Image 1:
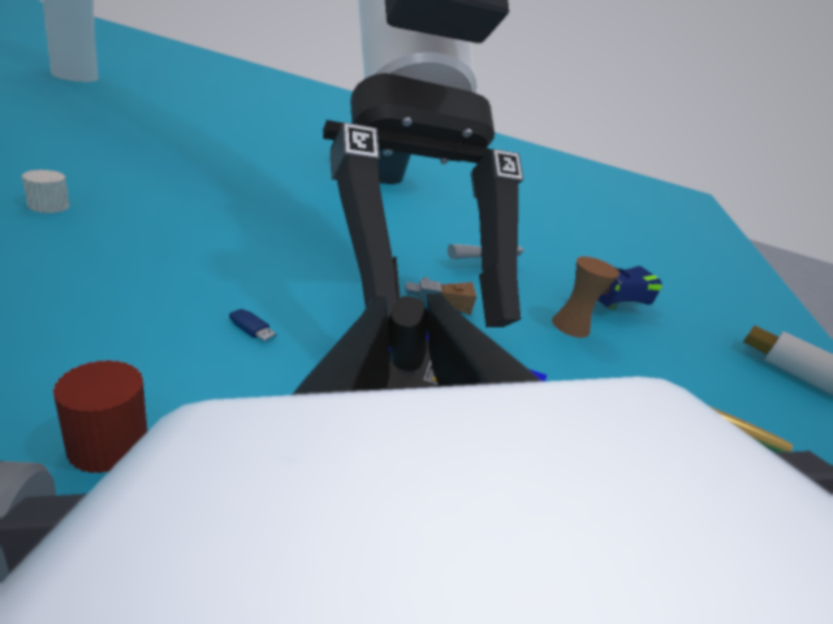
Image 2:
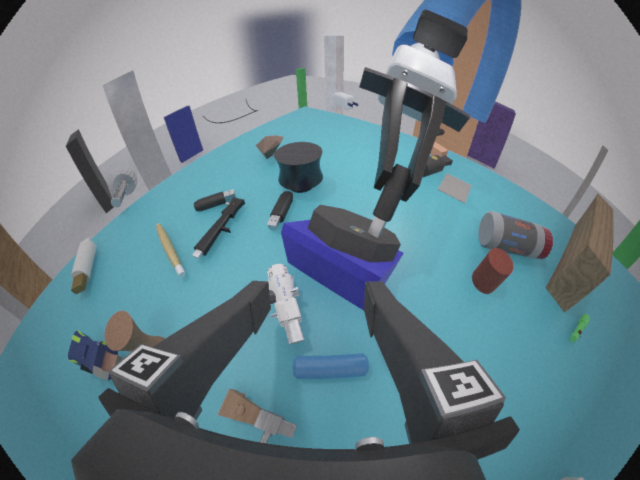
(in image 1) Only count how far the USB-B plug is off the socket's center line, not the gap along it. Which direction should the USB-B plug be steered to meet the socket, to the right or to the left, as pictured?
It should be steered to the right.

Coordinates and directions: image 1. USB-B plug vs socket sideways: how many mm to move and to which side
11.3 mm, right

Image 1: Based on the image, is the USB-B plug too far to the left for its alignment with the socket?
Yes

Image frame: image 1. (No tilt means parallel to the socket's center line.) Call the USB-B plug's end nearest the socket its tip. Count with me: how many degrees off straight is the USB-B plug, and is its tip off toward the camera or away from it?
3 degrees, toward the camera.

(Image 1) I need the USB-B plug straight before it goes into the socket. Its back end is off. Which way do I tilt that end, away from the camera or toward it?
Toward the camera.

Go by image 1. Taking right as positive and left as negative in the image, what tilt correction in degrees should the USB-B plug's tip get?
-2°
